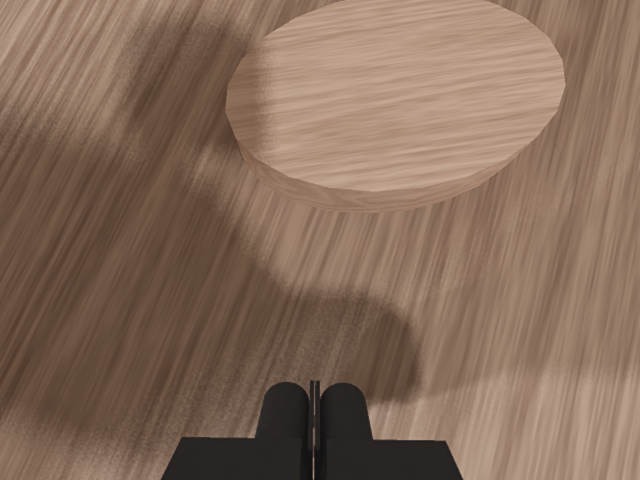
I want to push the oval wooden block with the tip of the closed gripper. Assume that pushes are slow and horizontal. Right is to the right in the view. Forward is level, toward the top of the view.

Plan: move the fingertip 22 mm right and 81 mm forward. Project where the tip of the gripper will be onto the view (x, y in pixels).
(388, 122)

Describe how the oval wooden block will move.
It slides along with almost no turn.

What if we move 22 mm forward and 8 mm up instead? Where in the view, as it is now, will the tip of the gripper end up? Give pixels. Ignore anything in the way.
(314, 323)

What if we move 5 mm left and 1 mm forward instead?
(294, 408)

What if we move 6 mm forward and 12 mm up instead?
(314, 394)

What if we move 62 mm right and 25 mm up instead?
(627, 433)
